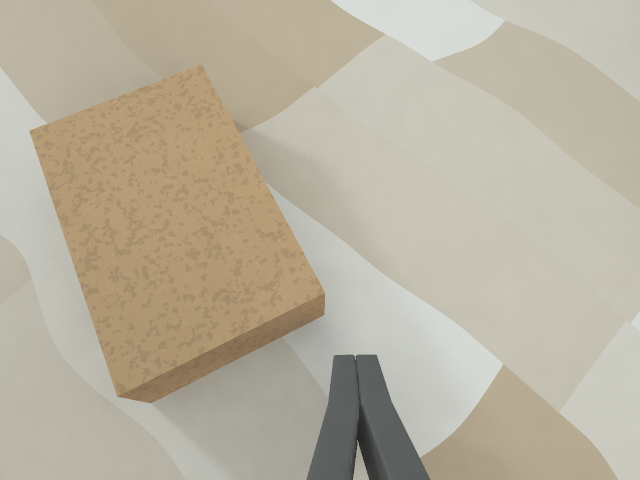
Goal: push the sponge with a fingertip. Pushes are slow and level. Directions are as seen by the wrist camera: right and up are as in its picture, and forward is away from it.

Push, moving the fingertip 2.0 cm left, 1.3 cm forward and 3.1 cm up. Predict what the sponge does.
It slides, and turns counterclockwise by about 10° (seen from above).

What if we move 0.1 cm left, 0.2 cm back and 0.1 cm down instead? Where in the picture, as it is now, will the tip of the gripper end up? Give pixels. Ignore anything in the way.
(351, 384)
